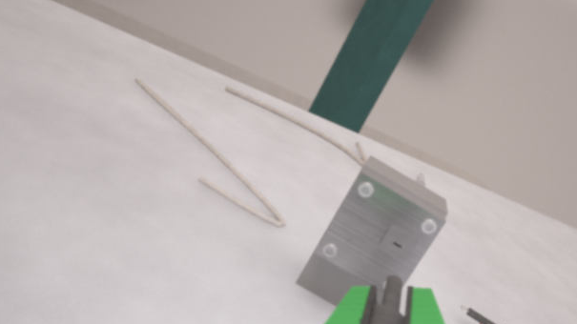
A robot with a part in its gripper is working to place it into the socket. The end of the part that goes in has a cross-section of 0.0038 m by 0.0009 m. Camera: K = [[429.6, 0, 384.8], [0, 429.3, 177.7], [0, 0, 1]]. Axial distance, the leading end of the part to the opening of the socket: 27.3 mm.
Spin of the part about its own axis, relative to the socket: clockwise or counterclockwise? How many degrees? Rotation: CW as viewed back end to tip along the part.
Hard to tell from this view: somewhere between 17.0° clockwise and 11.0° counterclockwise. A closer look or another angle would help.
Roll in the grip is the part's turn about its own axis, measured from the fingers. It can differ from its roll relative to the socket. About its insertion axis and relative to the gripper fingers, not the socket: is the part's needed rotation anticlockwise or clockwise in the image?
anticlockwise
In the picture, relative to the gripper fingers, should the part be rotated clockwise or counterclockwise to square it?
It should be rotated counterclockwise.
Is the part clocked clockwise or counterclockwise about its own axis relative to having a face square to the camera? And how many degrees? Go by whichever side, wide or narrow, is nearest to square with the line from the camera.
Hard to tell from this view: somewhere between 44.0° clockwise and 15.0° clockwise. A closer look or another angle would help.
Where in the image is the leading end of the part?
(395, 275)
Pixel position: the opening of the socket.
(397, 245)
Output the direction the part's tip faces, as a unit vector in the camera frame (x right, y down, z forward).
[0.10, -0.23, 0.97]
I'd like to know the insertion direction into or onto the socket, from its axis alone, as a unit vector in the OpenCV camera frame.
[0.10, -0.23, 0.97]
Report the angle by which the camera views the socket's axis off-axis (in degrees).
22.6
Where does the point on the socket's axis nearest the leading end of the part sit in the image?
(392, 273)
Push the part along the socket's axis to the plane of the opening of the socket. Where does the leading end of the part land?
(400, 246)
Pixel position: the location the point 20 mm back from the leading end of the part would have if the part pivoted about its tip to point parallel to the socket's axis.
(391, 302)
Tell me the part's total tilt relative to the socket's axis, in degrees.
0.0
